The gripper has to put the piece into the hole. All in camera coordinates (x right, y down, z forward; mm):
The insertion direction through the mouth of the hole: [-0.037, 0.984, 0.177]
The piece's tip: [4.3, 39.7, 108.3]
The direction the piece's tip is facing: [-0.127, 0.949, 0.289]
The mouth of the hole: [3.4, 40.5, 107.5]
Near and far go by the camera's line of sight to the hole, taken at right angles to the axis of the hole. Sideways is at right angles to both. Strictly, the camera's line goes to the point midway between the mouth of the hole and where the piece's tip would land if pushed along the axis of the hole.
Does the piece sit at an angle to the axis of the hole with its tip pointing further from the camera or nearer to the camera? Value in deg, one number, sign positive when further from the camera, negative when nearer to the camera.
6
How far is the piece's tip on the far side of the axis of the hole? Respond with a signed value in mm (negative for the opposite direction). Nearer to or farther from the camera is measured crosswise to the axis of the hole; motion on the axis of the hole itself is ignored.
0.9
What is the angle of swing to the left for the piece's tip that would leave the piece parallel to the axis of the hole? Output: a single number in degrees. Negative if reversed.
-6
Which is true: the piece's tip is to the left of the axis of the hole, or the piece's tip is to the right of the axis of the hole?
right
